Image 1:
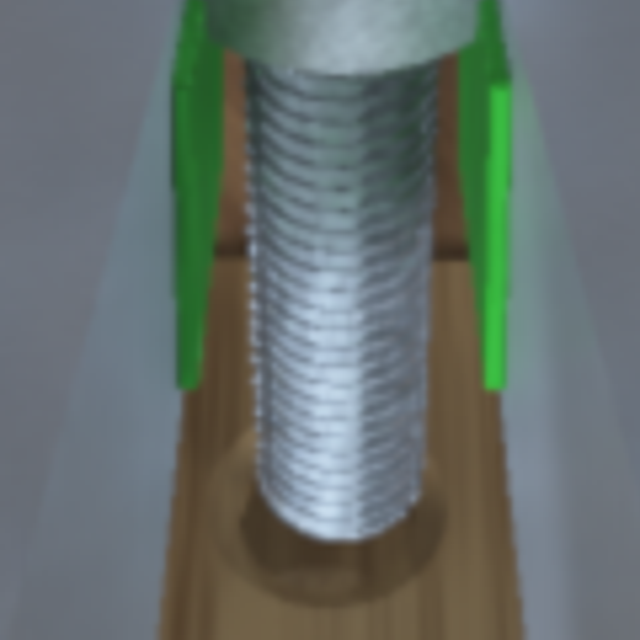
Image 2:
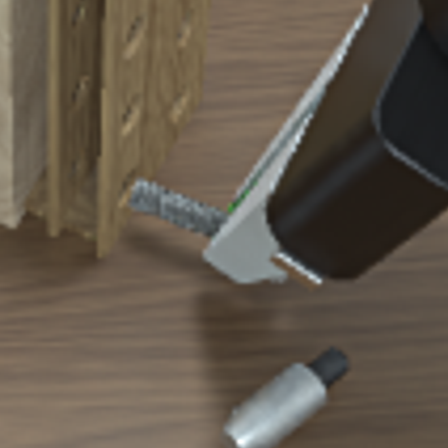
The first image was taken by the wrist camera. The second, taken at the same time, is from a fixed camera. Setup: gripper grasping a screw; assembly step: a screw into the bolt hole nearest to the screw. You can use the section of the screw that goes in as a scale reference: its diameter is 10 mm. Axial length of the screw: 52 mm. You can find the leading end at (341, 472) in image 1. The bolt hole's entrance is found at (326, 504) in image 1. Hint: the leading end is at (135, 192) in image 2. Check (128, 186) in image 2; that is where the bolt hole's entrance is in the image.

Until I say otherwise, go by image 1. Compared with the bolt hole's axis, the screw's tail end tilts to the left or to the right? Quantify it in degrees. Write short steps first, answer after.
Leading end at (341, 472)
30 mm back along its center line: (341, 132)
If it were straight, that would be at (354, 116)
The difference has a component of 12.9 px to the left
At about 19.45 px/mm, that's 12.9 / 19.45 = 0.7 mm
Its tail end leans asin(0.7 / 30) = 1° that way, so its leading end points to the right
So: left, 1 degree
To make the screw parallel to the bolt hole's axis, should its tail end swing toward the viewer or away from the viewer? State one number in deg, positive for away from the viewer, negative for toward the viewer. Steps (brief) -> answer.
Leading end at (341, 472)
30 mm back along its center line: (341, 132)
If it were straight, that would be at (354, 116)
The difference has a component of 16.0 px toward the viewer
At about 13.85 px/mm, that's 16.0 / 13.85 = 1.2 mm
Its tail end leans asin(1.2 / 30) = 2° that way, so its leading end points away from the viewer
So: 2
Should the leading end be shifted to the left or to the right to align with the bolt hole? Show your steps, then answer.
Leading end at (341, 472), bolt hole at (326, 504)
Gap along the axis ≈ 2.8 mm
Pushed straight in, it lands at (340, 500)
Its miss has a component of 13.2 px to the right
Scale that way ≈ 16.56 px/mm
Offset = 13.2 / 16.56 = 0.8 mm
So: left
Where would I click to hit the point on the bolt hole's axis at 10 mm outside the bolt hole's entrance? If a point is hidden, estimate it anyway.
(330, 399)
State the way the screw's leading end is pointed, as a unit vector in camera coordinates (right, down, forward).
[0.00, 0.73, 0.69]
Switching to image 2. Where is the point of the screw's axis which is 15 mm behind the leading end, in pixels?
(179, 210)
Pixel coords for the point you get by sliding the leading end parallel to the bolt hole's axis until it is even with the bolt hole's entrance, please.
(127, 189)
